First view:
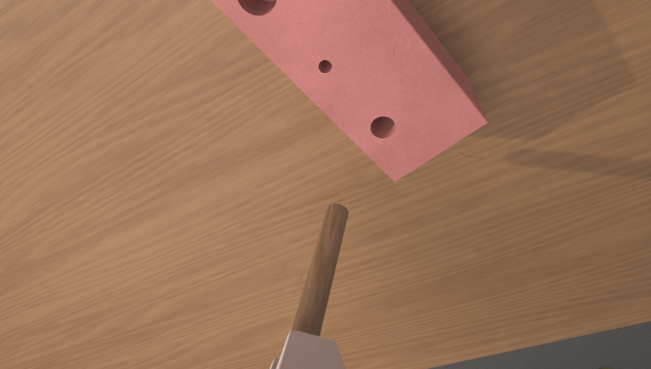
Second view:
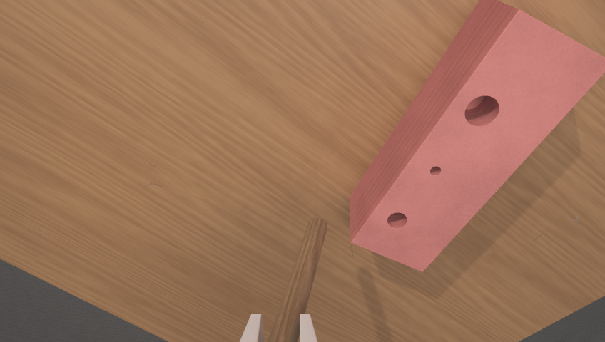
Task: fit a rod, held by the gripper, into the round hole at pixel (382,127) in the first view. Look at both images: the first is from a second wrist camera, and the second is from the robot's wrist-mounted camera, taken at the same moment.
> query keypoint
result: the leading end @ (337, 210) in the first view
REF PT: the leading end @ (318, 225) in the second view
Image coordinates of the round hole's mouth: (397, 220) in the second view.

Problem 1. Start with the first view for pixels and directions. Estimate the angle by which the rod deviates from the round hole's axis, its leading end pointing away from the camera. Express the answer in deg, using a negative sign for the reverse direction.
-5
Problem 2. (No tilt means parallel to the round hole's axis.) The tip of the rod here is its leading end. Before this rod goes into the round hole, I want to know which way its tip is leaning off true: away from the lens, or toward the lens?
Toward the lens
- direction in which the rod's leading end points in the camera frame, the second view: [0.20, -0.43, 0.88]
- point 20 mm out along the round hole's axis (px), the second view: (403, 250)
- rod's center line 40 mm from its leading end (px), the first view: (314, 298)
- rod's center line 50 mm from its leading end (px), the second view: (292, 309)
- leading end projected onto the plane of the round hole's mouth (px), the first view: (339, 196)
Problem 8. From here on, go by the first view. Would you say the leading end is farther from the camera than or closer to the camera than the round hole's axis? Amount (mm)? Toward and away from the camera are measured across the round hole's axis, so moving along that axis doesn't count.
farther, 32 mm
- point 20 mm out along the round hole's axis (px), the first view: (384, 159)
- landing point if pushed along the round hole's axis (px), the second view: (319, 213)
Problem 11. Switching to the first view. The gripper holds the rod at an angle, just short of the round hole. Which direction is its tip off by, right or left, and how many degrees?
Right, 7 degrees
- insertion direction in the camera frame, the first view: [0.08, -0.61, 0.79]
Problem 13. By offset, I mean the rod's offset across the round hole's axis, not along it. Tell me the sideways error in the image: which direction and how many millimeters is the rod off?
Left, 16 mm
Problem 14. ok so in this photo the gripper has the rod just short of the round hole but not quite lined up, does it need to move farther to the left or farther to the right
farther to the right
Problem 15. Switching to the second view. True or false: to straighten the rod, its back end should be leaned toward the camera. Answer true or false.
false
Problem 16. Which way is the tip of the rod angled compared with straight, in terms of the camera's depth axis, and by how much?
Away from the camera, 6°
